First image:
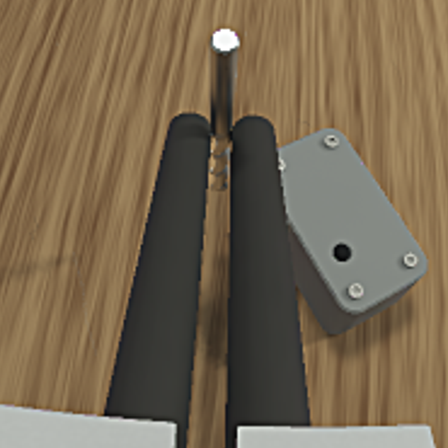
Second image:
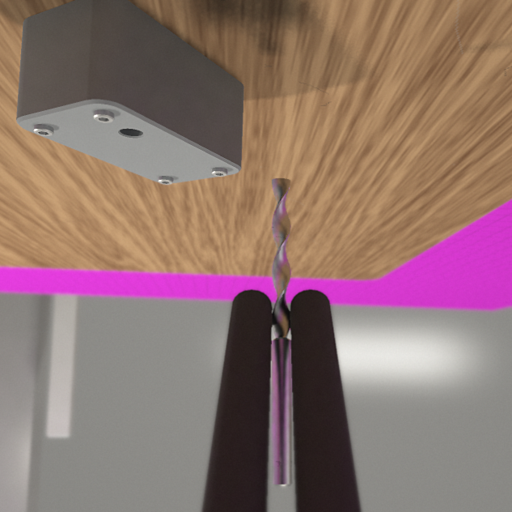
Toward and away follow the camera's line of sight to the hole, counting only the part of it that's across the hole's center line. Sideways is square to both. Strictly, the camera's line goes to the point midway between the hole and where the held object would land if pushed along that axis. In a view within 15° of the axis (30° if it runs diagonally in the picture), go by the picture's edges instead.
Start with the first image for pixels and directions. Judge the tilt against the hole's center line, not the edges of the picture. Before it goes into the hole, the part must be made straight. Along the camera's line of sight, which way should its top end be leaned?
Away from the camera
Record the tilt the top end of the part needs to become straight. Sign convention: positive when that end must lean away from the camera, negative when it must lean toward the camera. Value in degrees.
9°
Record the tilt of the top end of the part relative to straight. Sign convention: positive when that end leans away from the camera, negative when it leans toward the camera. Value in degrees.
-9°
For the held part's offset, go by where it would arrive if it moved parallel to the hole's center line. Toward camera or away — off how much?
4.0 mm away from the camera.
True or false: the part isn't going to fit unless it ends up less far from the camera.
True
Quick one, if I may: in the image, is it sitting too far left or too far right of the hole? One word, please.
left
